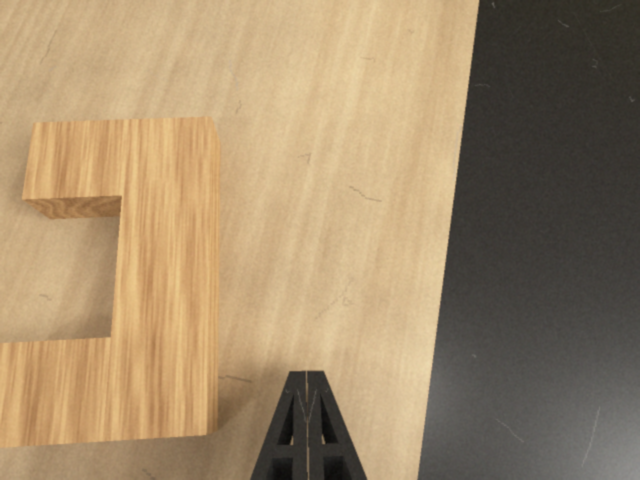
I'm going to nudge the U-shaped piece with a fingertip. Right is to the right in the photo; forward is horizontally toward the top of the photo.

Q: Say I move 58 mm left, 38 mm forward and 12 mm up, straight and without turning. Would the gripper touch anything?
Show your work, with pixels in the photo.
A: Path of the gripper's tip: [306, 386] to [76, 228]
Height above the table: 6 mm to 18 mm
After 19 mm, a finger hits the U-shaped piece at [205, 410].
Answer: Yes.

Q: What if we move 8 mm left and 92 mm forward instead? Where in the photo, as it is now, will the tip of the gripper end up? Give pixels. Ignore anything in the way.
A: [283, 80]
